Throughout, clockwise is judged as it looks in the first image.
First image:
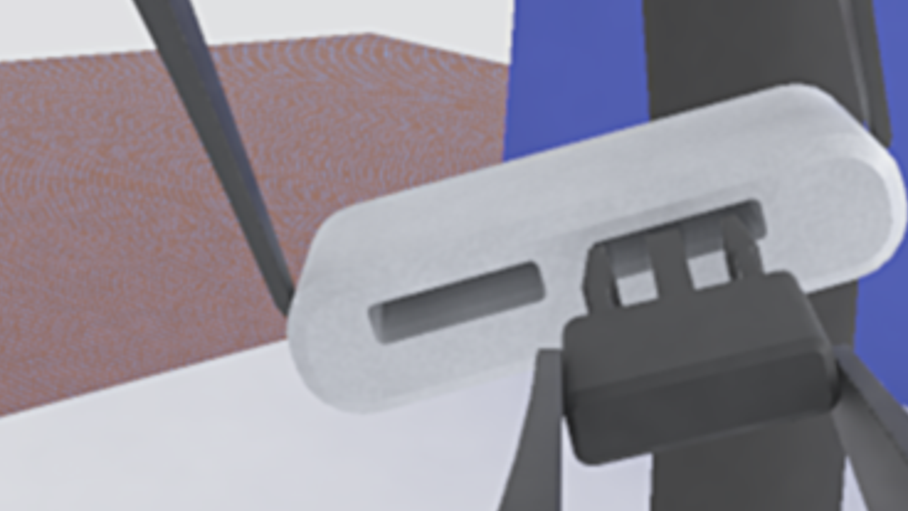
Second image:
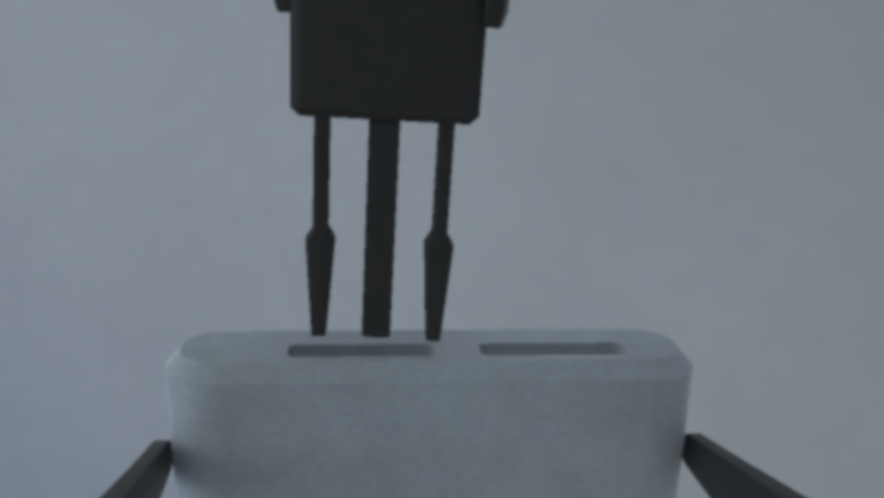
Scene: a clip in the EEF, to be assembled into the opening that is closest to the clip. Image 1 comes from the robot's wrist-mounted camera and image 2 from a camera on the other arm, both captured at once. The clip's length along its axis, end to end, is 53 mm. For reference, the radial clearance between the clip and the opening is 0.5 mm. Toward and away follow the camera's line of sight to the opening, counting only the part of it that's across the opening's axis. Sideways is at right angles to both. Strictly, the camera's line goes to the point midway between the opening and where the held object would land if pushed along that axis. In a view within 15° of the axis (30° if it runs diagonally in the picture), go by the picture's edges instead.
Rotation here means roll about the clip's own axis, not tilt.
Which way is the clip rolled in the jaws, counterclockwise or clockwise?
counterclockwise
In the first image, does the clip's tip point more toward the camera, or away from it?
away
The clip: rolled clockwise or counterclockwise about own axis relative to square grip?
counterclockwise
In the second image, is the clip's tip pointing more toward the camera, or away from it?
away
